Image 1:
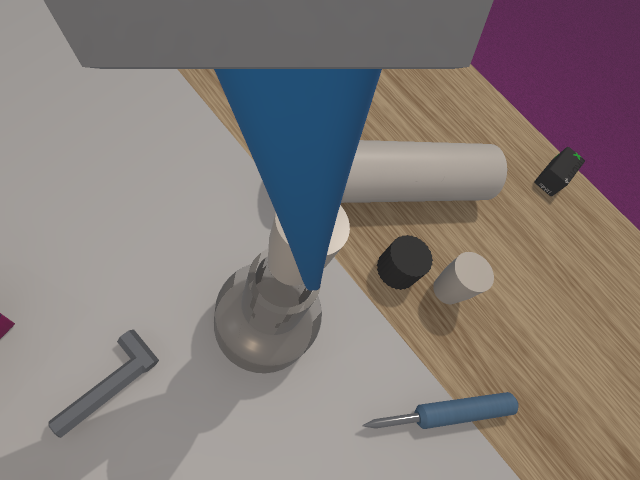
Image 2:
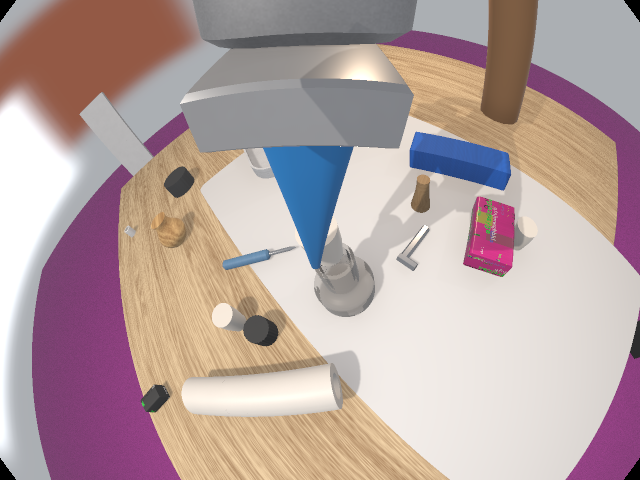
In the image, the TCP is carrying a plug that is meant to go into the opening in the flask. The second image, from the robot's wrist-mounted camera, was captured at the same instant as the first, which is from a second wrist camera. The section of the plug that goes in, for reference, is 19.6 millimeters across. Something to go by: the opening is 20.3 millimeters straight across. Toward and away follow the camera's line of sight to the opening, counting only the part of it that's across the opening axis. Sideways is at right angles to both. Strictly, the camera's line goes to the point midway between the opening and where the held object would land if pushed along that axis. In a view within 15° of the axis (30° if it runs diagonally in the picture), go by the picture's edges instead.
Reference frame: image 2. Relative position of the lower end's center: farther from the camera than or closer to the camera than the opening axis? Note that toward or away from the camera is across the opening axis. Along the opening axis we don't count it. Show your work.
Image 2: lower end at (329,253), opening at (333,260)
Image 1: lower end at (292,262), opening at (285,278)
Let g be the gap along the axis, d the offset away from image 2's camera, and s the offset to the right in image 2
s ≈ -0.7 mm
In image 2 it looks 4.4 mm out along the axis: 0.48 g + 0.88 d = 4.4
In image 1 it looks 5.5 mm out along the axis: 0.4 g - 0.68 d - 0.61 s = 5.5
Solving: g = 11.0 mm, d = -1.0 mm
Answer: closer

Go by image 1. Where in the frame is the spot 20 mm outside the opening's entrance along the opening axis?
(296,254)

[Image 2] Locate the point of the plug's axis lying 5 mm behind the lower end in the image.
(326,249)

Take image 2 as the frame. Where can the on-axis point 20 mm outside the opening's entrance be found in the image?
(326,243)

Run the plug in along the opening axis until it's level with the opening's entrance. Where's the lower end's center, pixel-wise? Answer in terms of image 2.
(333,261)

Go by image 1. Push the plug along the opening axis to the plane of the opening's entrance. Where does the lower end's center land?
(286,275)
